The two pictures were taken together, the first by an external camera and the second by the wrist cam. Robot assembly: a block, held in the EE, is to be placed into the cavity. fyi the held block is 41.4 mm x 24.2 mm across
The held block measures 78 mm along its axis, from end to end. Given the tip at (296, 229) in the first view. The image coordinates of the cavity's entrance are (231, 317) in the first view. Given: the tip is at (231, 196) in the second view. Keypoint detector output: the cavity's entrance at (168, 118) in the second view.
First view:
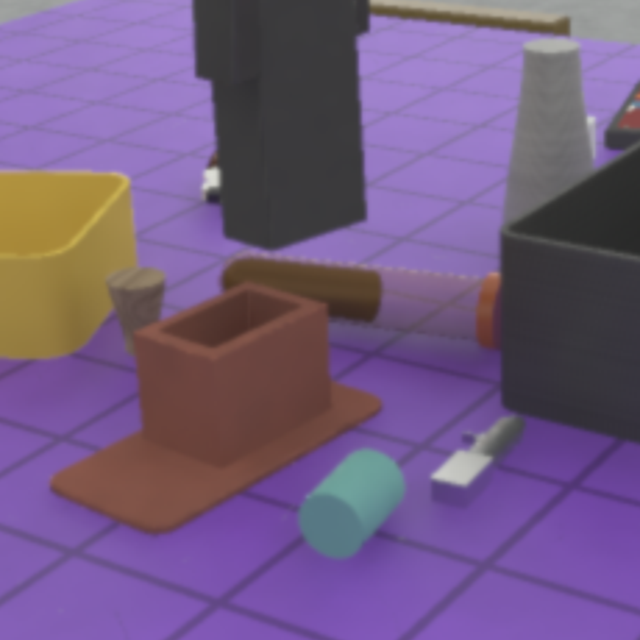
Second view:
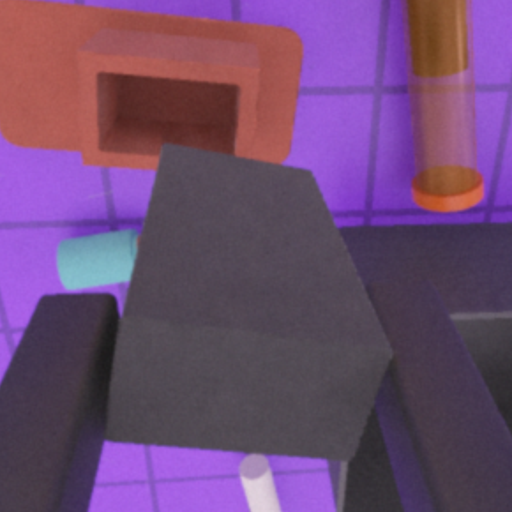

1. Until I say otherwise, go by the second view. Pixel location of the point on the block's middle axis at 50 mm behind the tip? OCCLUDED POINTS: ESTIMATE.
(239, 296)
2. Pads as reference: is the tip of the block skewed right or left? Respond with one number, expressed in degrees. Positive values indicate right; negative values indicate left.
-2.0
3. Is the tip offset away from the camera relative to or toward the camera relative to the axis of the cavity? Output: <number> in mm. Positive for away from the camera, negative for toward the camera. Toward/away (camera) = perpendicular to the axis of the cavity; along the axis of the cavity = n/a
11
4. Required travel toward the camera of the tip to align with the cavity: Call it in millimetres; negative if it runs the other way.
11
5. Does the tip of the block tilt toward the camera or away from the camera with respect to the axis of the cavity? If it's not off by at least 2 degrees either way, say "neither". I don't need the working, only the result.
away
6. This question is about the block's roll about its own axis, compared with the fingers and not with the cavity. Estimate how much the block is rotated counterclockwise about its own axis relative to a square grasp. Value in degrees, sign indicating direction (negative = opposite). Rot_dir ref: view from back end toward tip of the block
-12.8
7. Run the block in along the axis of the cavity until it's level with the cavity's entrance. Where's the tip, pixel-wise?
(231, 160)
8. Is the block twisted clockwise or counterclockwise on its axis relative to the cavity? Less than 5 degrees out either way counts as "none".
clockwise
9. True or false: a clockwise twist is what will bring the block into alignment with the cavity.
False
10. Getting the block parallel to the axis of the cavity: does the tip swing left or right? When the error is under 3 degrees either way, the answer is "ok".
ok
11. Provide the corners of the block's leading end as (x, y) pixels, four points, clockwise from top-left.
(162, 141), (313, 169), (292, 245), (150, 223)
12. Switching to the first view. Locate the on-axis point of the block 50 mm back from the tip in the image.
(285, 75)
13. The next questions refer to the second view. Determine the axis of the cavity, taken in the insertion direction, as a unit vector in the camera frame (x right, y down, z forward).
[-0.08, -0.46, 0.88]
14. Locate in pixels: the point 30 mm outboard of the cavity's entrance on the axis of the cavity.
(157, 155)
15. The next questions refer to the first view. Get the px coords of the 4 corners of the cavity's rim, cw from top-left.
(156, 330), (247, 289), (304, 305), (213, 349)
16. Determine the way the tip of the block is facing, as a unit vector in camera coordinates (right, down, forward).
[0.06, 0.95, 0.32]
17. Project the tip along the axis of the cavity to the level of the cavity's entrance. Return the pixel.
(300, 306)
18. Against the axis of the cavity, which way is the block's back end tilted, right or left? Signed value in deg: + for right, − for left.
-0.8
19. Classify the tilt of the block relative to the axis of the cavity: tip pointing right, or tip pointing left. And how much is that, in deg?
right, 0.8 degrees
